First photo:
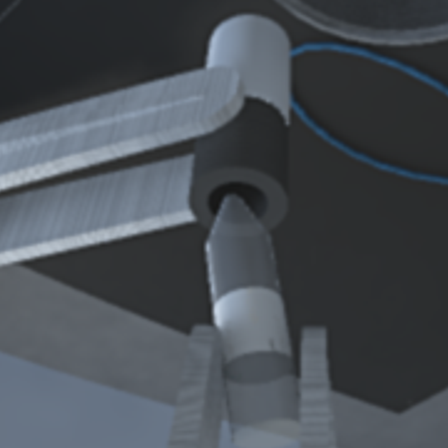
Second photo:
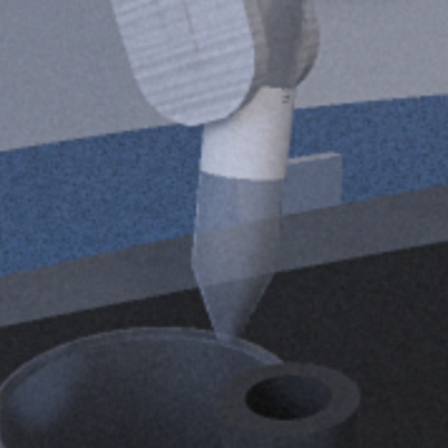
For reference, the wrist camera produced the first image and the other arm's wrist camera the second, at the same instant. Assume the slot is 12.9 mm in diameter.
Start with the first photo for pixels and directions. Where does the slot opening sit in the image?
(237, 203)
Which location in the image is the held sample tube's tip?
(232, 199)
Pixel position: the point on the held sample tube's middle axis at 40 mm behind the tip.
(260, 384)
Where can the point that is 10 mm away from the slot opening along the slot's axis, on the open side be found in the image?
(235, 239)
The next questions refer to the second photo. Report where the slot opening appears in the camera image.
(288, 396)
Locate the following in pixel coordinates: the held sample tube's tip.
(227, 338)
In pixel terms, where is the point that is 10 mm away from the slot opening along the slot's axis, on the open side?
(285, 335)
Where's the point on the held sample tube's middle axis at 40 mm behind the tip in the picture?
(255, 62)
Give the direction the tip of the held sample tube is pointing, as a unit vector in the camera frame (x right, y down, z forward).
[-0.13, 0.95, 0.29]
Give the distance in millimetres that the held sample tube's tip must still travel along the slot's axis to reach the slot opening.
8 mm
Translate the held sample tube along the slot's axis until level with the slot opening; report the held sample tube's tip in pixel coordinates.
(231, 385)
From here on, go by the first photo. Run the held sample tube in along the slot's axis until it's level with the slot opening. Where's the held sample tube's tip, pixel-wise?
(234, 170)
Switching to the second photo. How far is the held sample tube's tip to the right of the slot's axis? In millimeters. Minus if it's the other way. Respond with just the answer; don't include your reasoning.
-8
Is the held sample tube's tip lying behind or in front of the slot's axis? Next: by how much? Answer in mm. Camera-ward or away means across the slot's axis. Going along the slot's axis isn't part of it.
behind, 4 mm
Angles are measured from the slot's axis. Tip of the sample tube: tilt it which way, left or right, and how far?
9° to the right
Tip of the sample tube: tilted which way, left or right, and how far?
9° to the left
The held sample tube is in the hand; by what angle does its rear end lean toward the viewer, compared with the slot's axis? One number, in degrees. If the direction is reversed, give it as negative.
-6
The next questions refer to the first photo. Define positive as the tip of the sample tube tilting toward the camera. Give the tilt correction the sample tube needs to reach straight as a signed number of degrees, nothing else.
-4
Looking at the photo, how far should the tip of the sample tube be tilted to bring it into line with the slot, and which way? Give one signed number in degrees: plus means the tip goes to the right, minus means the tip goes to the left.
10°
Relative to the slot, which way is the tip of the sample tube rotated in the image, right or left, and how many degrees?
Left, 10 degrees
